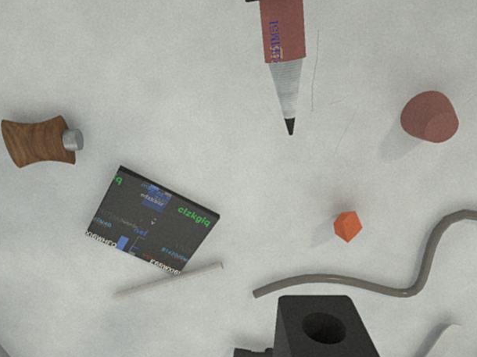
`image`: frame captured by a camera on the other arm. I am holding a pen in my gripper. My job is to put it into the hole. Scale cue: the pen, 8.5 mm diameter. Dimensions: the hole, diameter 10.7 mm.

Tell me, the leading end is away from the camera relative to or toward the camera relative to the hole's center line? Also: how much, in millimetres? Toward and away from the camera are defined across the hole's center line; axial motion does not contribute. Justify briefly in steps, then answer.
Leading end at [290, 134], hole at [323, 327]
Gap along the axis ≈ 44.0 mm
Pushed straight in, it lands at [276, 291]
Its miss has a component of 26.8 px away from the camera
Scale that way ≈ 2.54 px/mm
Offset = 26.8 / 2.54 = 10.6 mm
=> away, 10.6 mm
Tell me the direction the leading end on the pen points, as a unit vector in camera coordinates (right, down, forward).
[0.15, 0.90, 0.41]
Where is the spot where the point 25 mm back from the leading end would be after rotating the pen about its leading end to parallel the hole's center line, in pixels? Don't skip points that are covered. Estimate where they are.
[302, 10]
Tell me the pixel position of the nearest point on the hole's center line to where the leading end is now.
[353, 154]
